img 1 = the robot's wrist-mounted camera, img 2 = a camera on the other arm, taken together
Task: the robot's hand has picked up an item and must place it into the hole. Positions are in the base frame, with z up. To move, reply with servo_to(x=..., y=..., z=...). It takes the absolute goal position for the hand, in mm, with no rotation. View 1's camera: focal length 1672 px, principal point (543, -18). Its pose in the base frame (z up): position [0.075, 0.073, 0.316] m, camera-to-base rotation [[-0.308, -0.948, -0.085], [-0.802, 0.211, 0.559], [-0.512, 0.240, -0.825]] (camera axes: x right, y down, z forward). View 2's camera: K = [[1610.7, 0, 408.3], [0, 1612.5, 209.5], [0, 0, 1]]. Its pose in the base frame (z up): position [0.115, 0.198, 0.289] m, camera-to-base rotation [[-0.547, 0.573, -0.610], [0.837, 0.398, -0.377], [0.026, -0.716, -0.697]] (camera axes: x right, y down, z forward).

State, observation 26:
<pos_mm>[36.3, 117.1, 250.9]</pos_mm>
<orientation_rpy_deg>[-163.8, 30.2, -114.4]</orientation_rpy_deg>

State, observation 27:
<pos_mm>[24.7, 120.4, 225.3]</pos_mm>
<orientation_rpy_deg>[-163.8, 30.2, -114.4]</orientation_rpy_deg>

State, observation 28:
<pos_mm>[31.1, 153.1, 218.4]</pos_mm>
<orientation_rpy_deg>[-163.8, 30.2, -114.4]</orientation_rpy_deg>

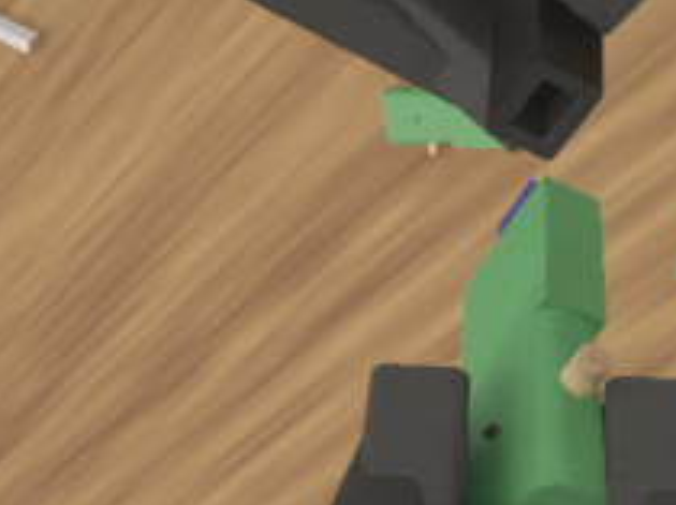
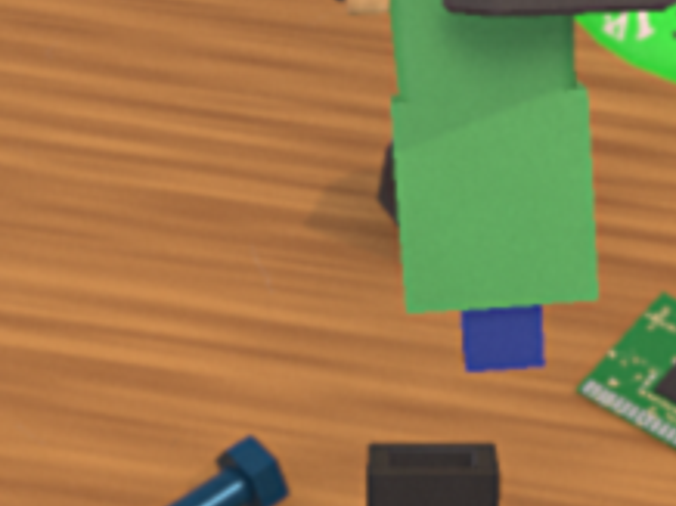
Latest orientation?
[-163.8, 30.2, -114.4]
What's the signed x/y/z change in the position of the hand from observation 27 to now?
[6.4, 32.7, -6.9]
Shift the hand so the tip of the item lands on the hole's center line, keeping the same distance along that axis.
servo_to(x=35.5, y=149.5, z=219.4)
